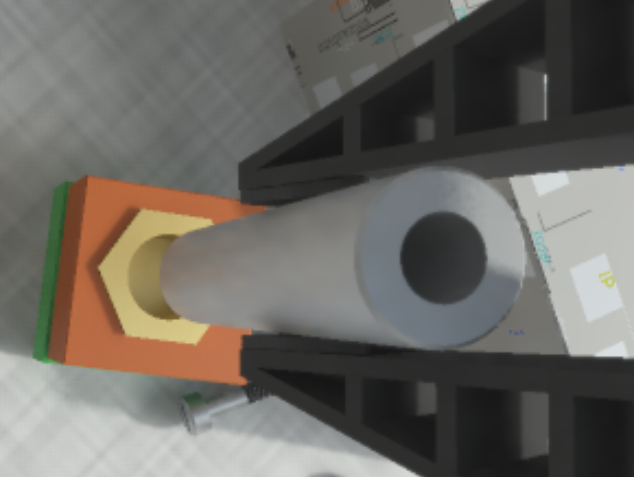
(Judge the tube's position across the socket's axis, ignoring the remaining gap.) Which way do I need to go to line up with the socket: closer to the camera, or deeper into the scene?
Deeper into the scene.
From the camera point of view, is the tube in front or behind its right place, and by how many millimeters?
In front, 2 mm
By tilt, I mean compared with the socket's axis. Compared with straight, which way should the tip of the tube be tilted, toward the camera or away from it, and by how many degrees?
Toward the camera, 4°
